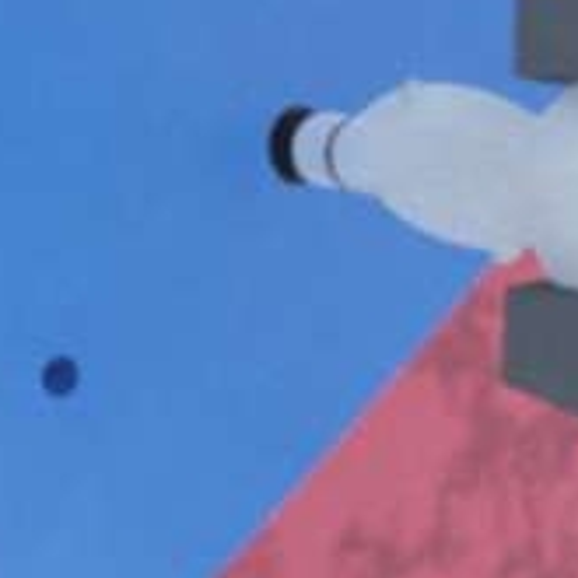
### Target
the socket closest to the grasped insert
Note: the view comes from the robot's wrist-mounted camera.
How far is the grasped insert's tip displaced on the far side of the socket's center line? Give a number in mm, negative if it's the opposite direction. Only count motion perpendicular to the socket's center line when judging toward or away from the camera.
-1.5
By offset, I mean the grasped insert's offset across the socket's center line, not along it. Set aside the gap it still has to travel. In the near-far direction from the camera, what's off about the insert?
It's too near the camera.
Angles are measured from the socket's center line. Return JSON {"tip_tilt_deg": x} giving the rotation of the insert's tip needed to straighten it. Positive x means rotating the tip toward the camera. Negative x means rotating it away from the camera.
{"tip_tilt_deg": 10}
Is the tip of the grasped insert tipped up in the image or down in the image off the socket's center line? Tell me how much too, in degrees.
Up, 2°
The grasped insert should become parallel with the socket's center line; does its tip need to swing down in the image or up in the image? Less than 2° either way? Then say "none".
Down
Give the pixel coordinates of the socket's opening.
(299, 145)
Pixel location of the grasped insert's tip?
(322, 149)
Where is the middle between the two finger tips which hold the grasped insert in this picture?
(533, 181)
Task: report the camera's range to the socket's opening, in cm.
14.3 cm
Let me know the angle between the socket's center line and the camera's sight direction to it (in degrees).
41°
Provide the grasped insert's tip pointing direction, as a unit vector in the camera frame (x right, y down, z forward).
[-0.47, -0.13, 0.87]
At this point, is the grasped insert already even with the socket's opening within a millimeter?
No
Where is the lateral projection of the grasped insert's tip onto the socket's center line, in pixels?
(333, 147)
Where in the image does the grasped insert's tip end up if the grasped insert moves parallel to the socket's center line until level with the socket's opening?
(288, 147)
